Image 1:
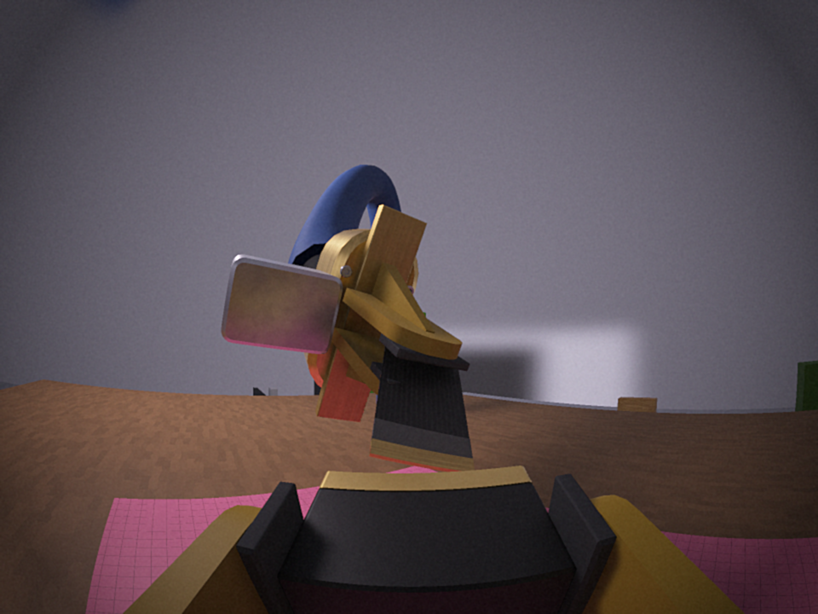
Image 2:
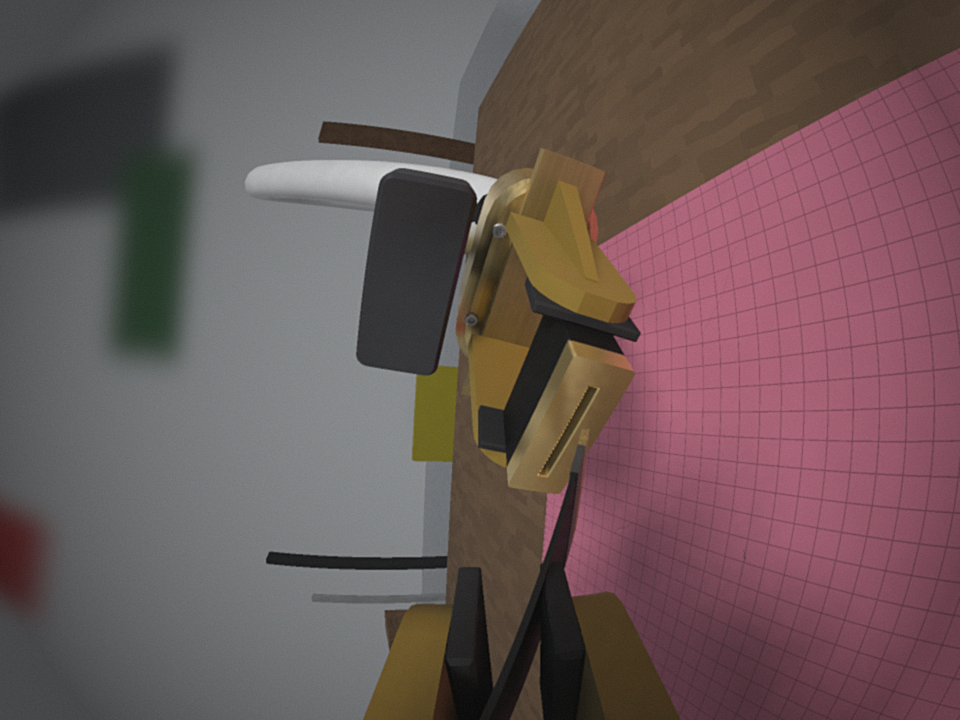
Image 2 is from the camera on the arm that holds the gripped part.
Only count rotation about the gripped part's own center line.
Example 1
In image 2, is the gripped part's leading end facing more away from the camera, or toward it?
away
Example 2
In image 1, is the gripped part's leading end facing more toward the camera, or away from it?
toward
